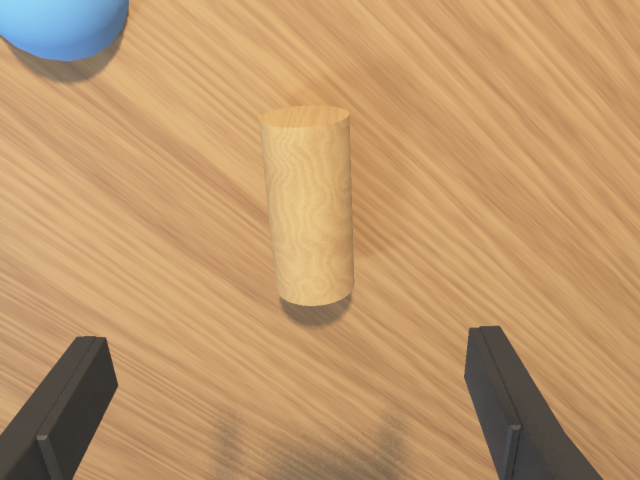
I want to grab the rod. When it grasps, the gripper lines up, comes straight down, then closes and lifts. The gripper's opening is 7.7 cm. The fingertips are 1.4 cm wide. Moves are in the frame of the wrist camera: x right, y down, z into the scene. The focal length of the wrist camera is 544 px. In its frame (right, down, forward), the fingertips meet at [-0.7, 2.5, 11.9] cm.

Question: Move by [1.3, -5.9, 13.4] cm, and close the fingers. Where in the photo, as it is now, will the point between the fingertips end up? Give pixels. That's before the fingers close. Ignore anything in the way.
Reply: [333, 166]

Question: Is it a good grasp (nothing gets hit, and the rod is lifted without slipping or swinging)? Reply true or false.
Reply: true

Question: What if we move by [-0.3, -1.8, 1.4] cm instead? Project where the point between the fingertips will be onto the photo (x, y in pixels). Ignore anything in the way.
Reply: [278, 268]
